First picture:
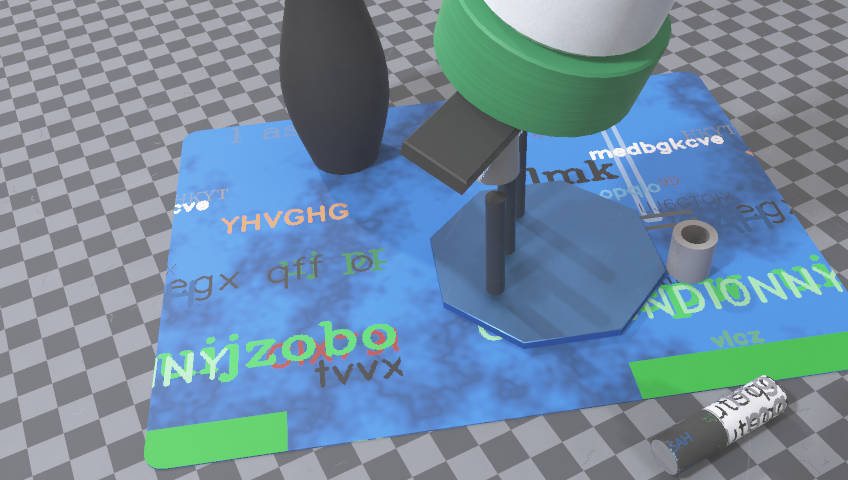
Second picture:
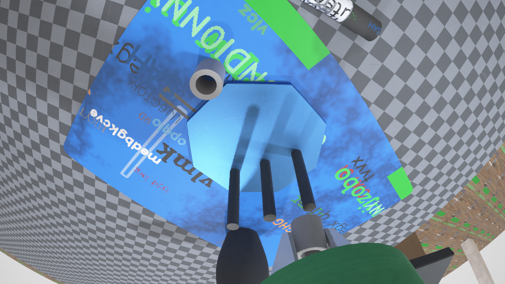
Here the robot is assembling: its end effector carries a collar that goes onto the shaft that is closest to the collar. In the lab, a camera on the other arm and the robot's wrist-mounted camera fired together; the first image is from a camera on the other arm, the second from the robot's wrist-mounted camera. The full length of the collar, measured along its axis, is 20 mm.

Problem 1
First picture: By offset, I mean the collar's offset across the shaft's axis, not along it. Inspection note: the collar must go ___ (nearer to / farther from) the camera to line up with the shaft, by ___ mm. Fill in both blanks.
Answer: Nearer to, 3.9 mm
